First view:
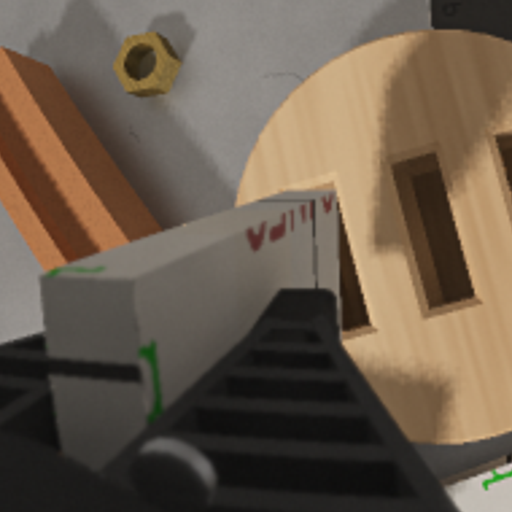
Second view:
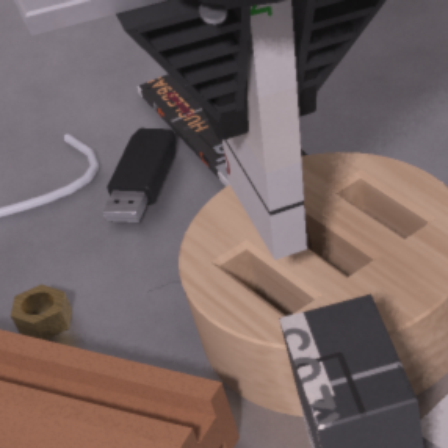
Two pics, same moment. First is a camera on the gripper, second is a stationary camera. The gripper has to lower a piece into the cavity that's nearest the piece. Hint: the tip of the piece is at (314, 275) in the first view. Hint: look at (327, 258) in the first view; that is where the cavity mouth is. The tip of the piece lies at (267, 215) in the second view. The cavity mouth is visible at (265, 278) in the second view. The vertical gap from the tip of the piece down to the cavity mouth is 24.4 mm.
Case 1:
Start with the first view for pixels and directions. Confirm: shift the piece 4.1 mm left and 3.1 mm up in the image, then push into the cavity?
No. Tilt the piece's rear end 3 degrees left and 10 degrees up in the image, pivoting on its leading end. Roll it 16 degrees counterclockwise, as seen from its rear end. Then make that move, and guide it straight in.
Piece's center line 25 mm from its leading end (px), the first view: (277, 306)
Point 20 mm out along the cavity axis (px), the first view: (300, 258)
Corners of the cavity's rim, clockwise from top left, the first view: (287, 193), (331, 180), (370, 325), (325, 337)
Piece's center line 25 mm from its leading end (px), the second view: (260, 149)
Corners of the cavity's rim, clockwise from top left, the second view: (218, 261), (245, 244), (313, 295), (286, 313)
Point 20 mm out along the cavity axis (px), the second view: (252, 226)
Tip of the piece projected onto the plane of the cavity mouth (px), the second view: (282, 279)
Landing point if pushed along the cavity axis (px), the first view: (345, 273)
